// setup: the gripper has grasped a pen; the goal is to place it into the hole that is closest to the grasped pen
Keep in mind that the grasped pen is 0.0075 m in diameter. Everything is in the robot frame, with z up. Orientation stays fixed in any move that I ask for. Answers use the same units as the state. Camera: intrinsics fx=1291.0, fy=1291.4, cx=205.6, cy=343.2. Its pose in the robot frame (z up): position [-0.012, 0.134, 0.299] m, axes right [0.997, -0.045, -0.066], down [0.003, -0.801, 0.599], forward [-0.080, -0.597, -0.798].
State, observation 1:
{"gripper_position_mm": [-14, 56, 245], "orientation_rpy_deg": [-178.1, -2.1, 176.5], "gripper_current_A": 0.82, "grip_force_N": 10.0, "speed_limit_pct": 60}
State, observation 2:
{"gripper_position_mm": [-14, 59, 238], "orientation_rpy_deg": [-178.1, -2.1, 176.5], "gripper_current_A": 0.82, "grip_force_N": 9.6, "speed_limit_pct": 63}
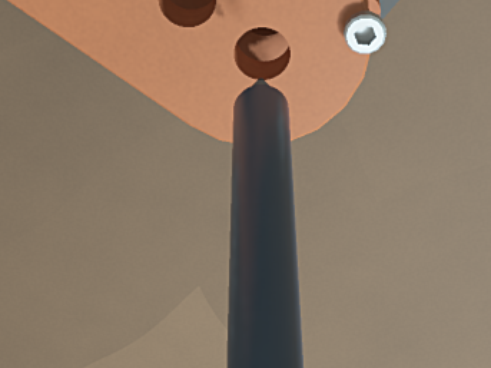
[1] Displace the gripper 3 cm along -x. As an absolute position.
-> [-44, 59, 238]
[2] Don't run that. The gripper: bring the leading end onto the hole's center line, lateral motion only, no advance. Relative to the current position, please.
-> [0, 1, 0]
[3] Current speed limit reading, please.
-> 63%
